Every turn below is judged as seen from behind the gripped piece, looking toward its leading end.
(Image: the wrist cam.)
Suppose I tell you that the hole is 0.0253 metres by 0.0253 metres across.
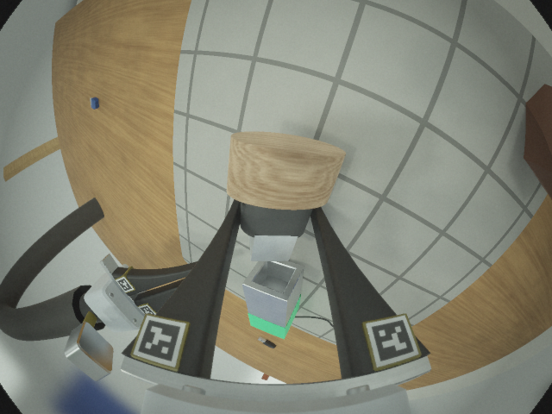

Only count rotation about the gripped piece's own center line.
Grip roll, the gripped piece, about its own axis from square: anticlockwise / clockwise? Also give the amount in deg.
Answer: anticlockwise, 9°
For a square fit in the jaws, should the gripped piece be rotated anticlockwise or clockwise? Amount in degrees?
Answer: clockwise, 9°
